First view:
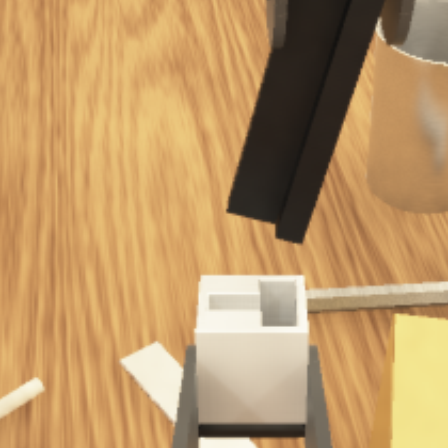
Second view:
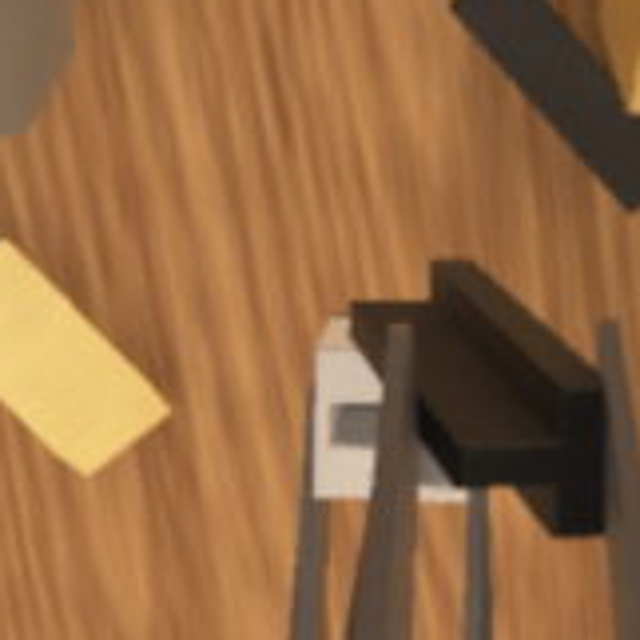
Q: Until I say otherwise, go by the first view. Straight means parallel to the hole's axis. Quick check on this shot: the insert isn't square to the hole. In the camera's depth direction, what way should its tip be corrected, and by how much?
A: Toward the camera, 3°

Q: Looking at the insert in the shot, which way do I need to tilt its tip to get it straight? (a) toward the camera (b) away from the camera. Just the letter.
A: a

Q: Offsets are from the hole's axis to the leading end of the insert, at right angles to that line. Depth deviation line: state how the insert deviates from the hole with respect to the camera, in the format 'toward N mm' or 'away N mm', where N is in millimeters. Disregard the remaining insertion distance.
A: away 16 mm

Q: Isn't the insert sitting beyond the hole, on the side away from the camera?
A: Yes

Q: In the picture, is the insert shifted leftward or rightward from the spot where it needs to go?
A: It's shifted rightward.

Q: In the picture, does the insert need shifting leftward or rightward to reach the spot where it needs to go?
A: It needs shifting leftward.

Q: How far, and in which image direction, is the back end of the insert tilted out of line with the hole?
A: 15° to the right

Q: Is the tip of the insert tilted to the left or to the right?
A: The tip is tilted to the left.
